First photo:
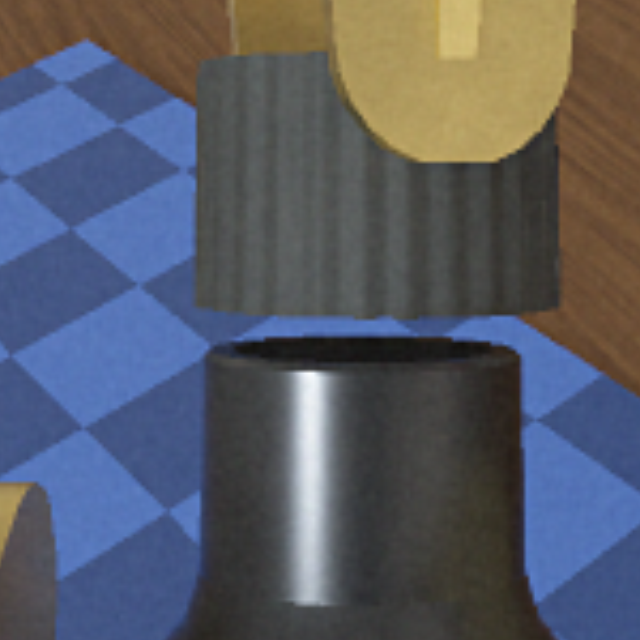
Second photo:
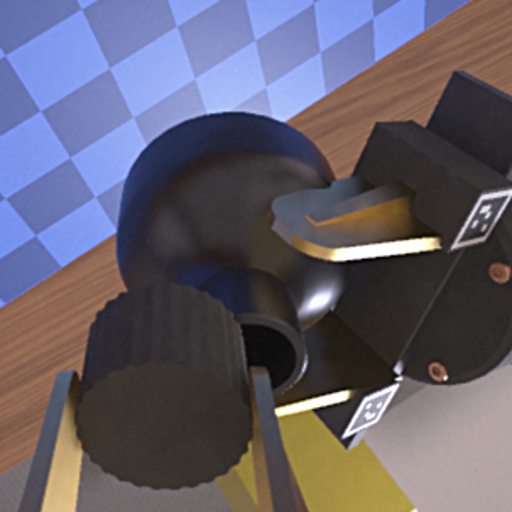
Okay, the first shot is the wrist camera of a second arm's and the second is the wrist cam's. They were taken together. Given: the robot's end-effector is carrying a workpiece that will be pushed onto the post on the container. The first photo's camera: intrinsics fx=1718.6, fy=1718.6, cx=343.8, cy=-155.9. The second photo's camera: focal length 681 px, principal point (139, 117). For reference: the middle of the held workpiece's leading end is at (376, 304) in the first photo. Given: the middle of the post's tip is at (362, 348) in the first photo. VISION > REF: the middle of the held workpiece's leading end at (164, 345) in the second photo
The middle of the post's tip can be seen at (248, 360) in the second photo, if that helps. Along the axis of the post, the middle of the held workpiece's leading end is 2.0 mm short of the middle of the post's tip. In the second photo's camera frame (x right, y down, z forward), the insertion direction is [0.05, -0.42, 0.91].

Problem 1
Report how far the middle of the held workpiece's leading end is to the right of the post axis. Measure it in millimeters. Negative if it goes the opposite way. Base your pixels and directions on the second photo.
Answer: -17.0
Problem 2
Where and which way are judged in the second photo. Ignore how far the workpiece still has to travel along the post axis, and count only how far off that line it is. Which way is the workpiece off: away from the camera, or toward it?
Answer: toward
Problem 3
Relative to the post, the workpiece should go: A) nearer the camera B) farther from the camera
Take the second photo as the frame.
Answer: B
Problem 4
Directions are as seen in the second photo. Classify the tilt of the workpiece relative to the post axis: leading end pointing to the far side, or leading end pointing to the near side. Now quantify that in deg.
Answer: 0°
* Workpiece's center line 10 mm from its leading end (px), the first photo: (376, 185)
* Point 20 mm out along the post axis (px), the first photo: (362, 81)
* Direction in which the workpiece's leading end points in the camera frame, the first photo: [0.00, 0.98, -0.19]
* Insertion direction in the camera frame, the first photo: [0.00, 0.98, -0.19]
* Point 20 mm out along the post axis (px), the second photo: (260, 442)
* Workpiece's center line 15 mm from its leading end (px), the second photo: (163, 404)
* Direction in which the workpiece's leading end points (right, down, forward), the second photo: [0.05, -0.42, 0.91]
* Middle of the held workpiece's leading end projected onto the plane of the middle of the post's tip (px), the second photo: (165, 338)
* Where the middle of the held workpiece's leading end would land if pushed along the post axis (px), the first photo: (376, 327)
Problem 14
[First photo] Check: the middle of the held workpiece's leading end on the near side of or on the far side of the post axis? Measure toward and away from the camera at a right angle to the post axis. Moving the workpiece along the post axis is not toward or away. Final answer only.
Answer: Far side
